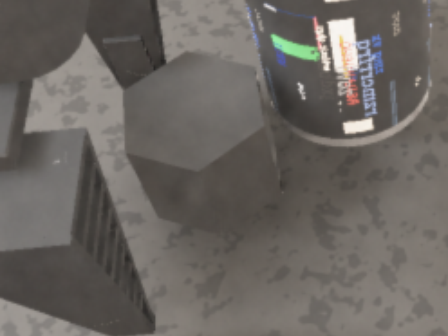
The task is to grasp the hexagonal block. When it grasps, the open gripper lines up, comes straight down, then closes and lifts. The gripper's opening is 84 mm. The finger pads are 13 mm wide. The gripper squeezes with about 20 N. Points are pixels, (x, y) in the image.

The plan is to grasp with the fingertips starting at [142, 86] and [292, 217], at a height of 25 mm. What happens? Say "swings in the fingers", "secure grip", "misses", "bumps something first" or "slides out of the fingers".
secure grip
